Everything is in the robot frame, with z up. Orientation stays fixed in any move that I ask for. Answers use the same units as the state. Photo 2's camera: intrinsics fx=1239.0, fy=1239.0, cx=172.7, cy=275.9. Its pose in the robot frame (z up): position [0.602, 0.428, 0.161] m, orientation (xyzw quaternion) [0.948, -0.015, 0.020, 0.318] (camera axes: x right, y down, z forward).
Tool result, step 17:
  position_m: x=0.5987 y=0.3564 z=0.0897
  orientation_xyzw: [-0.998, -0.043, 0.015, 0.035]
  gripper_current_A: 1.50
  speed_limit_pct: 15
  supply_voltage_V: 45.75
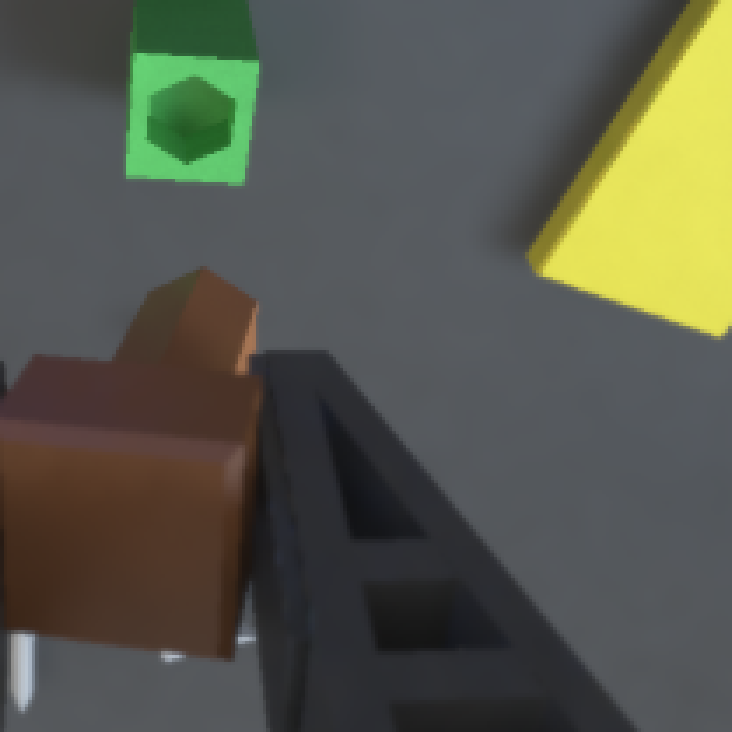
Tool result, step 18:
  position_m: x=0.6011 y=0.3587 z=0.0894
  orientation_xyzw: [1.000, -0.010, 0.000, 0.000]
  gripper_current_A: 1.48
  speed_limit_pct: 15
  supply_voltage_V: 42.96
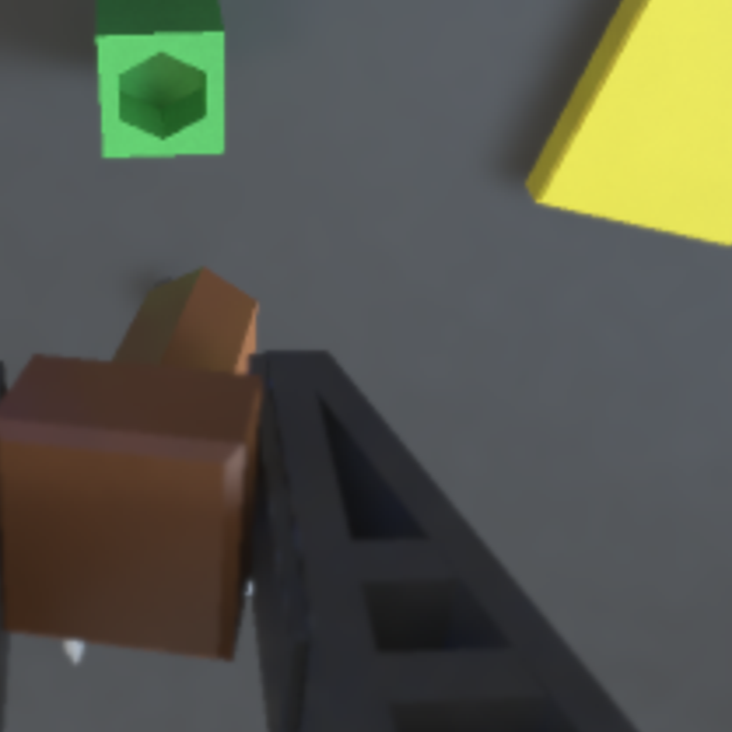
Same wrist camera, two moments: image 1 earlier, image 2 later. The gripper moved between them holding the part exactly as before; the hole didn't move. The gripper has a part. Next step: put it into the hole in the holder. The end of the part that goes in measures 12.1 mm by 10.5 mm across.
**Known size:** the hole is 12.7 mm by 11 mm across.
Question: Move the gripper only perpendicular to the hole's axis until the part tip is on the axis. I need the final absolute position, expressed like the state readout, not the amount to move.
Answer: x=0.5991 y=0.3588 z=0.0894
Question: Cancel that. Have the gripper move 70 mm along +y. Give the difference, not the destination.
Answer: x=0.0000 y=0.0700 z=0.0000
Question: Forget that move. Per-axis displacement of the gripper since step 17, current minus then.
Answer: x=0.0024 y=0.0023 z=-0.0003
